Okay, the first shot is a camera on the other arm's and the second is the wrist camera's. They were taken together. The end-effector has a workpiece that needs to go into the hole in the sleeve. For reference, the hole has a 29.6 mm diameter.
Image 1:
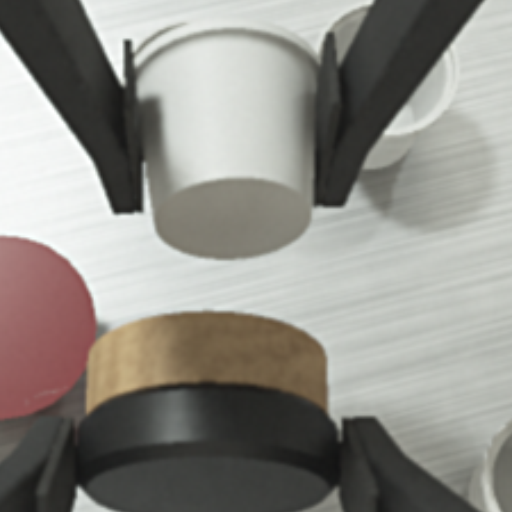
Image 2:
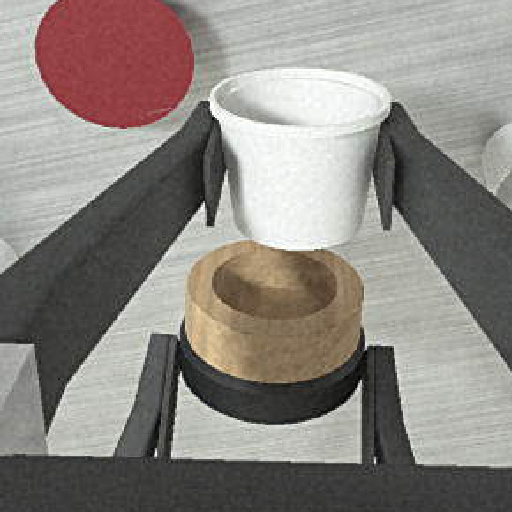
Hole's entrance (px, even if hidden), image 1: (207, 361)
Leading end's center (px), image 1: (232, 221)
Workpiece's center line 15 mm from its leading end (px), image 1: (228, 147)
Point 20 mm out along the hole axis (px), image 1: (207, 259)
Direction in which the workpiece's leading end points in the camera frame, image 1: [0.04, 0.95, -0.32]
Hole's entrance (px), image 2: (275, 282)
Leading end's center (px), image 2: (298, 216)
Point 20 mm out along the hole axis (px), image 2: (278, 205)
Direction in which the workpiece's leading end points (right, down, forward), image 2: [0.00, 0.93, 0.37]
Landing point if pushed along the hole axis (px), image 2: (293, 305)
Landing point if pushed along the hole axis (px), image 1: (233, 339)
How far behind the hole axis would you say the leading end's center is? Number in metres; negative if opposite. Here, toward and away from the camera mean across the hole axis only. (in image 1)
-0.0091
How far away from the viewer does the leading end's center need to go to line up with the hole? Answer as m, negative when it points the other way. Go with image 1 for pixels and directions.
+0.0091
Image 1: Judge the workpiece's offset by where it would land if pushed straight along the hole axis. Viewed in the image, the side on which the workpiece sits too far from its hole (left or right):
Right
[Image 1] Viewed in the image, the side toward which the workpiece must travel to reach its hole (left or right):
Left
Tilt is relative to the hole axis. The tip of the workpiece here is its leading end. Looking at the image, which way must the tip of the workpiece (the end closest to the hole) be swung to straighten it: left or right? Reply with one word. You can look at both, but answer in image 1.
left
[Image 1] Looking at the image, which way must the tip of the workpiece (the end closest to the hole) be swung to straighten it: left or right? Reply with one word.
left
